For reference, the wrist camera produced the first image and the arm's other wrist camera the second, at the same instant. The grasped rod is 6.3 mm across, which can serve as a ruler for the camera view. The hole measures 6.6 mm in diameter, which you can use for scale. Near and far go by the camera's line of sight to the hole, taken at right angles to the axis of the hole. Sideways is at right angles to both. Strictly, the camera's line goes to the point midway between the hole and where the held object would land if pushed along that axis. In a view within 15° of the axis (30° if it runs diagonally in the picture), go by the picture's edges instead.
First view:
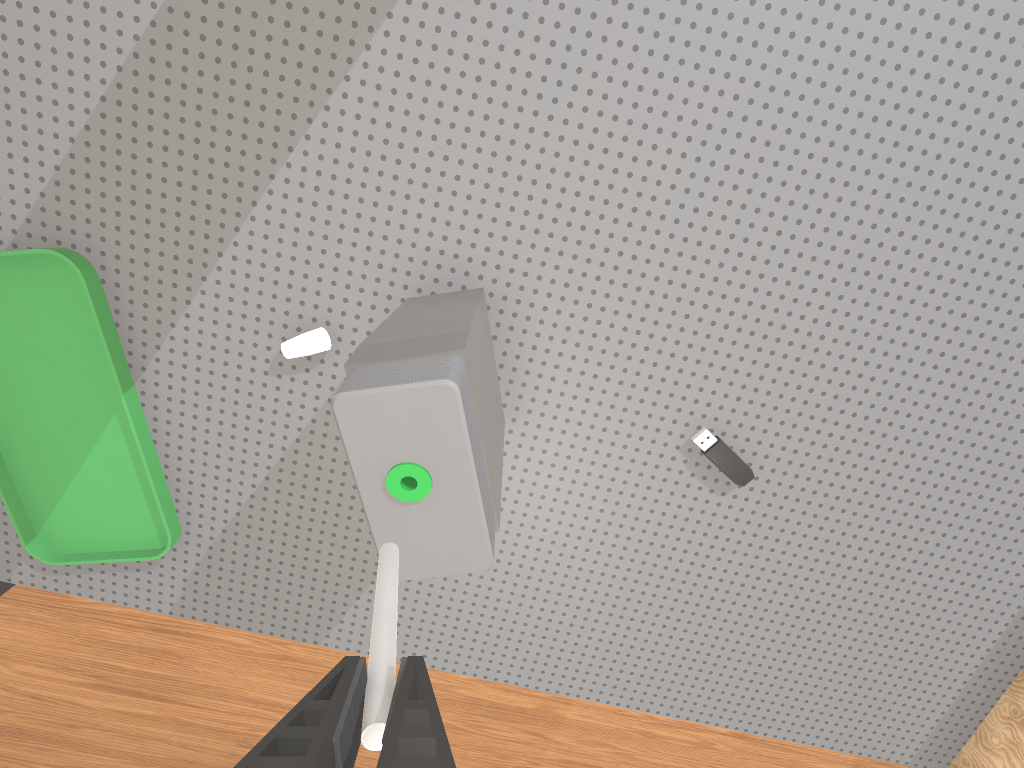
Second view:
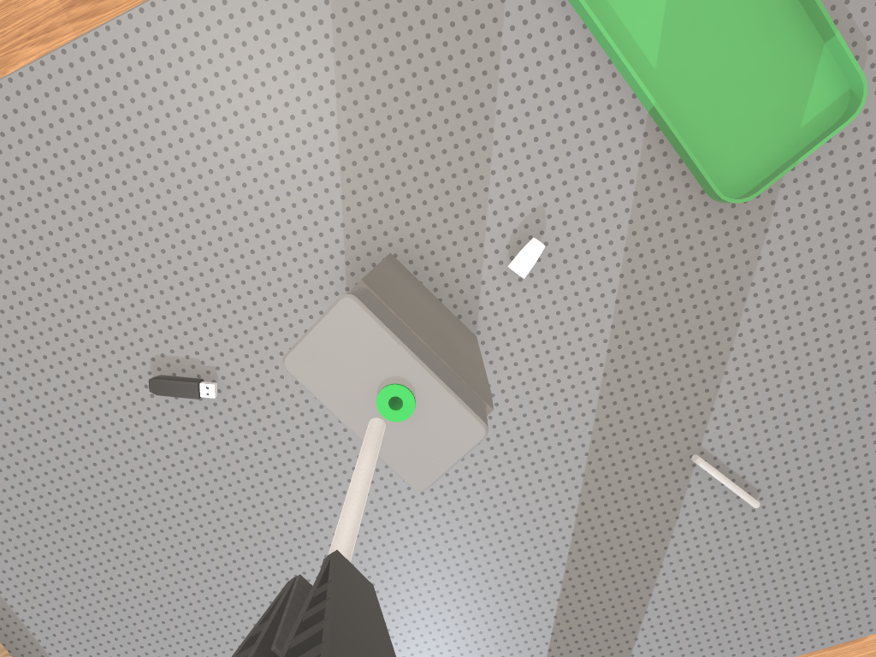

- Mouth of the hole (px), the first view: (408, 483)
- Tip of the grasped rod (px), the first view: (389, 551)
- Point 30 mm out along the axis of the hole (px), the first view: (392, 537)
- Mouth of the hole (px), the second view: (395, 403)
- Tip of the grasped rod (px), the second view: (377, 424)
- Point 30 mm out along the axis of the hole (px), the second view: (382, 432)
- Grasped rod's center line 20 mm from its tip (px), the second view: (365, 465)
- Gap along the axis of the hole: 31.7 mm
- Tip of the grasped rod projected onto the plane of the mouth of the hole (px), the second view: (391, 394)
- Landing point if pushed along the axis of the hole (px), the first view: (406, 492)

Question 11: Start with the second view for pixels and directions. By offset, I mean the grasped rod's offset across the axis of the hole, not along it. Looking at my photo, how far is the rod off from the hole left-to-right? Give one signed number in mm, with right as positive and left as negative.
-3.1 mm

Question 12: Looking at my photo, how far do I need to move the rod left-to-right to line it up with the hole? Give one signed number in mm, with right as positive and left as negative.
+3.1 mm

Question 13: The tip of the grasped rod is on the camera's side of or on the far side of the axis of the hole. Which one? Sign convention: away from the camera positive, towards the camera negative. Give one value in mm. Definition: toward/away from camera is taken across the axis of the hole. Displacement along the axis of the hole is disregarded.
-3.0

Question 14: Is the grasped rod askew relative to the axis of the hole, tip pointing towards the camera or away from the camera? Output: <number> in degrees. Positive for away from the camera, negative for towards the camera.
-16

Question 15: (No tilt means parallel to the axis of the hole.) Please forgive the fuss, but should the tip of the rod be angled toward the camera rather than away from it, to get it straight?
No

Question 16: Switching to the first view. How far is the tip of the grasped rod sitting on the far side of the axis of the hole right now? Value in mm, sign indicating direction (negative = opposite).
+4.4

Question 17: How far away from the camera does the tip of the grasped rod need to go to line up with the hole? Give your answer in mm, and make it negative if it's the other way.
-4.4
